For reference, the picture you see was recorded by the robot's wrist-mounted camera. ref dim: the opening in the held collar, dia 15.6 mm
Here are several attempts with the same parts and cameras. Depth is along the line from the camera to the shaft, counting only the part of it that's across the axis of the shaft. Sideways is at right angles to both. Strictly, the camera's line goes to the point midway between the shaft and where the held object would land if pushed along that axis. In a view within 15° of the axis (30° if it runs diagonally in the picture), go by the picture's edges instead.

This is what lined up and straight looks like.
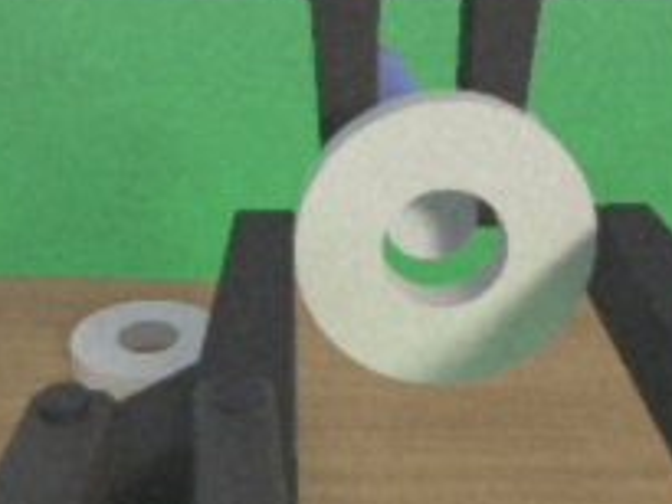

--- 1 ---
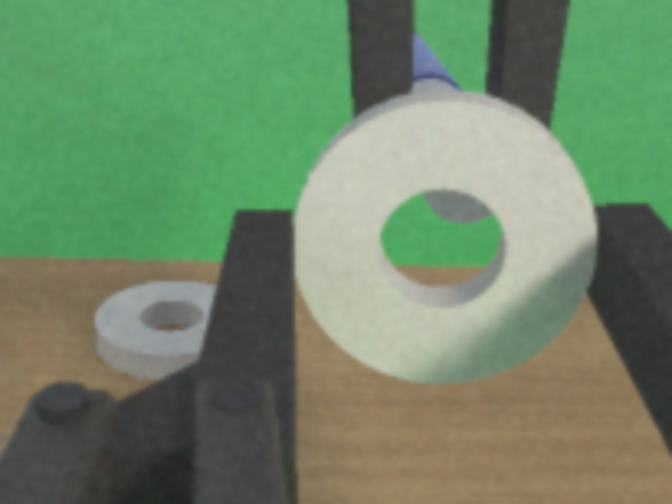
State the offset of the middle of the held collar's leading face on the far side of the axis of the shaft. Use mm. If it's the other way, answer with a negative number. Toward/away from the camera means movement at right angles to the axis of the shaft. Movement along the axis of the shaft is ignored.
0.9
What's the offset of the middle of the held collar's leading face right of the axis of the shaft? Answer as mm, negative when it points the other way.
-6.1
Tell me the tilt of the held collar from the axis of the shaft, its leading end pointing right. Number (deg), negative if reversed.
5
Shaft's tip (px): (466, 180)
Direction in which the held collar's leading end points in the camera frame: [0.12, -0.35, 0.93]

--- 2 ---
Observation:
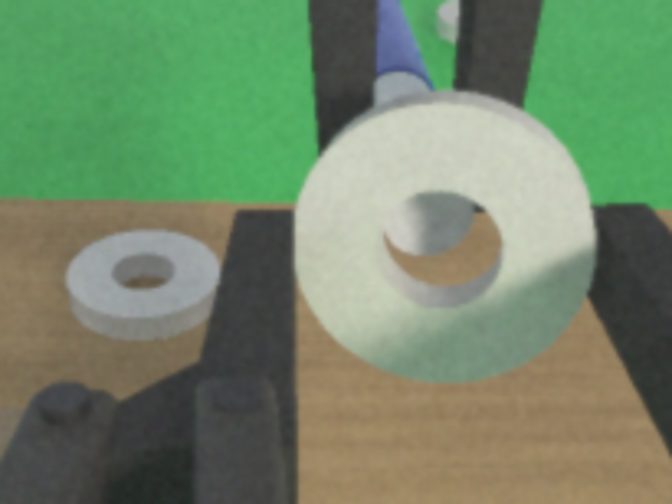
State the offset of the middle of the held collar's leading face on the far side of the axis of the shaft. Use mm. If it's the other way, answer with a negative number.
-1.0
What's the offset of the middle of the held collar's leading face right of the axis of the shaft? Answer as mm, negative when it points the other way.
1.3
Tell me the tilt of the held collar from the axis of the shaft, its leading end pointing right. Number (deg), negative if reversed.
10
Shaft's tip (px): (427, 215)
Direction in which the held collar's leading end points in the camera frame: [0.22, -0.38, 0.90]

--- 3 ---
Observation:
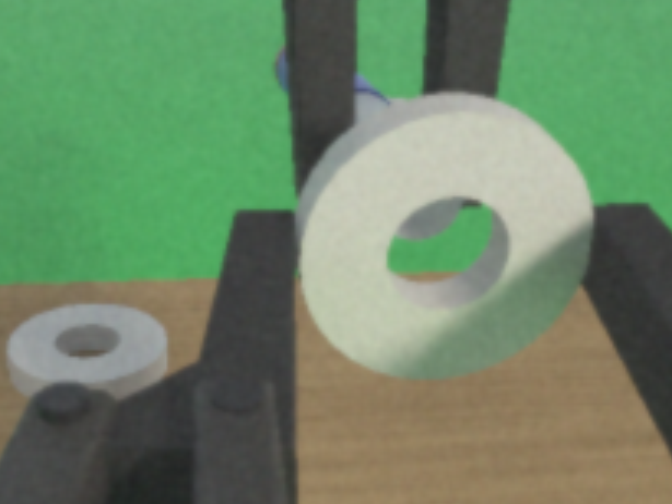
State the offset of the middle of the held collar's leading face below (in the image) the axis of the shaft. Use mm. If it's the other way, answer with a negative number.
1.4
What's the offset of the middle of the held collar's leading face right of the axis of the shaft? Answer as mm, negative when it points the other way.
-0.6
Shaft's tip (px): (419, 197)
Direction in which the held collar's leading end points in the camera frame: [-0.13, -0.46, 0.88]

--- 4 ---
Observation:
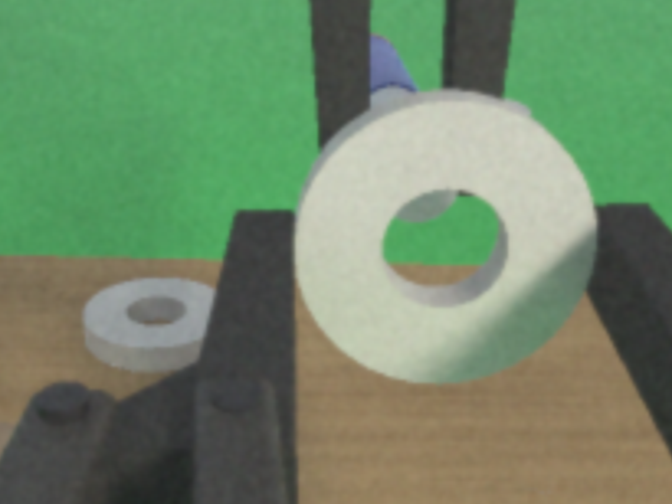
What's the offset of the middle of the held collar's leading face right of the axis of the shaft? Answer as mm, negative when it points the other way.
0.0
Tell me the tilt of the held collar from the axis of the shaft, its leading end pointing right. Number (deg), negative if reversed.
0
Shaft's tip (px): (417, 182)
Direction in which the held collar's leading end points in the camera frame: [0.01, -0.35, 0.93]

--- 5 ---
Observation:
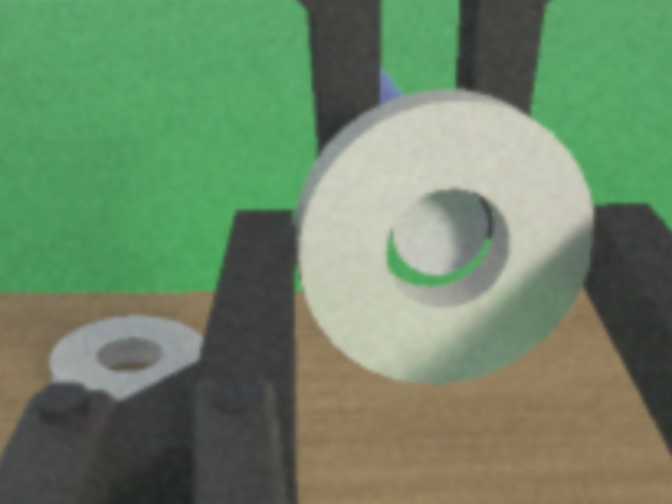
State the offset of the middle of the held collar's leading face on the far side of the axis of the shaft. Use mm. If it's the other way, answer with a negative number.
-1.6
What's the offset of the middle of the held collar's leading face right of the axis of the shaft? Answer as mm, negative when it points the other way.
-0.8
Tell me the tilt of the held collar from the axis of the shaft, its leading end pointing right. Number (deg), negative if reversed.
-3
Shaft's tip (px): (440, 230)
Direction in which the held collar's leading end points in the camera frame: [-0.10, -0.35, 0.93]

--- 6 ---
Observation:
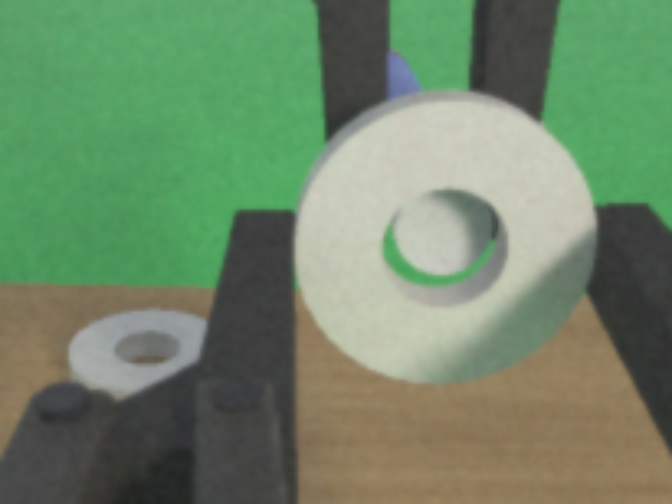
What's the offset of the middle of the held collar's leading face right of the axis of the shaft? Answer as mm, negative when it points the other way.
-0.9
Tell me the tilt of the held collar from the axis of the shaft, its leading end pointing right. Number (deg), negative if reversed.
0
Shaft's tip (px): (443, 229)
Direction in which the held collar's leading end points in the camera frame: [0.01, -0.35, 0.94]

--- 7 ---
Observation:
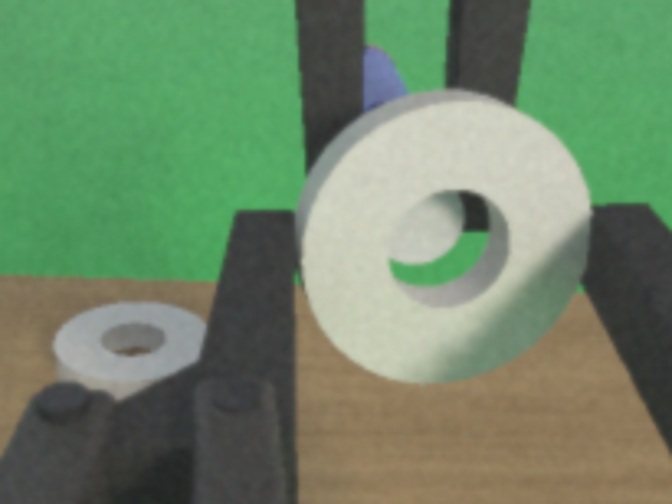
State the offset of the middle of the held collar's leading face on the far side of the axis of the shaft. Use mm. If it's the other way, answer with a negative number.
1.2
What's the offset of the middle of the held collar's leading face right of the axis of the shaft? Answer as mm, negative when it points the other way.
1.5
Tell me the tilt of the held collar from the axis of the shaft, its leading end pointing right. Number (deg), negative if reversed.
-9
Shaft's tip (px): (415, 219)
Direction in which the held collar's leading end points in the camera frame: [-0.16, -0.36, 0.92]
